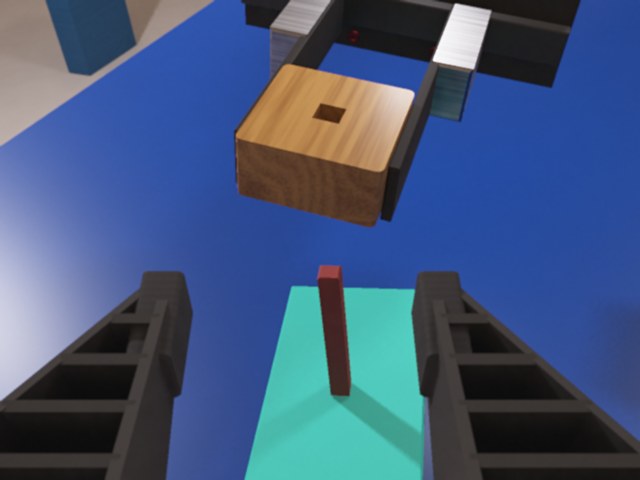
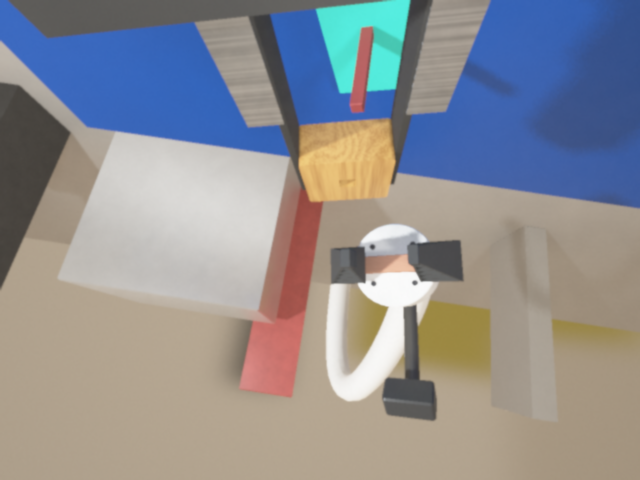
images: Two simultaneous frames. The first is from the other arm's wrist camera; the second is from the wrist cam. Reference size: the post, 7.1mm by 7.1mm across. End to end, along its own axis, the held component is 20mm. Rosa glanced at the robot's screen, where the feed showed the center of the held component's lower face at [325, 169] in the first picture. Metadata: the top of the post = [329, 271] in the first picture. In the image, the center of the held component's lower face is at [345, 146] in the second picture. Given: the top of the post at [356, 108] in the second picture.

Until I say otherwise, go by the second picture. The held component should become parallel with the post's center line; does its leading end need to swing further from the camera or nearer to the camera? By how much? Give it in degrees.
3° further
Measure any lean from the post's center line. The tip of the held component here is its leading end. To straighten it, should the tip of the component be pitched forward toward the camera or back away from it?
The tip should be pitched back away from the camera.
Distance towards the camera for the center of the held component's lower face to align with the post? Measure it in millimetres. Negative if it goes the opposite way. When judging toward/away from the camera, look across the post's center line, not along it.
-10.4
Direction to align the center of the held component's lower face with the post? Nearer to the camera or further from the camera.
further
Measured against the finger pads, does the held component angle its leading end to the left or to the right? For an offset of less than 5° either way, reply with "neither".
neither
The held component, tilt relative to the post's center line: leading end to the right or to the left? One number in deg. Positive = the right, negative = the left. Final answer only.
-10
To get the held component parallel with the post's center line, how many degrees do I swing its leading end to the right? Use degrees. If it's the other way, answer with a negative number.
10
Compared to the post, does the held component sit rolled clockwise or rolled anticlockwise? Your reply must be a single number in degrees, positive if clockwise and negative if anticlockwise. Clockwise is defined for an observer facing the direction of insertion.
10
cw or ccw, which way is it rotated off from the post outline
cw
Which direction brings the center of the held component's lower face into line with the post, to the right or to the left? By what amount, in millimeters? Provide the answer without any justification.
3.1 mm right
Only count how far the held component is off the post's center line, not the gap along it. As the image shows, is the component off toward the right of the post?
No
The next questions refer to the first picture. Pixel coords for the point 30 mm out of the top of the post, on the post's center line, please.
[321, 194]
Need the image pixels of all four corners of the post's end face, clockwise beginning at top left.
[321, 265], [339, 265], [337, 277], [319, 277]
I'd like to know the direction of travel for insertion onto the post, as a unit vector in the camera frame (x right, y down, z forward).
[0.08, 0.78, 0.62]
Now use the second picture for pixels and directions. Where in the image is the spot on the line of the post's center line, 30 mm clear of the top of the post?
[350, 155]
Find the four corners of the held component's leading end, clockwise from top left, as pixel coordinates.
[298, 124], [391, 117], [384, 163], [309, 168]
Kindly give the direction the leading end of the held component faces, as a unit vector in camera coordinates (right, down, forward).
[-0.02, -0.96, 0.27]
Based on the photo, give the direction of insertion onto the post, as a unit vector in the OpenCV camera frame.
[0.15, -0.94, 0.31]
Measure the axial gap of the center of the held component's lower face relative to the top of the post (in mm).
31.9
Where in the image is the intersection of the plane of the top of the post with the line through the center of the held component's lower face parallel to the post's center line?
[353, 94]
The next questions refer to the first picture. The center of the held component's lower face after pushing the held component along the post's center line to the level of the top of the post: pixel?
[332, 250]
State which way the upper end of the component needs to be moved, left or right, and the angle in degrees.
Left, 8 degrees
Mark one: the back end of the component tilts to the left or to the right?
right
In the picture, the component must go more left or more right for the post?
More left
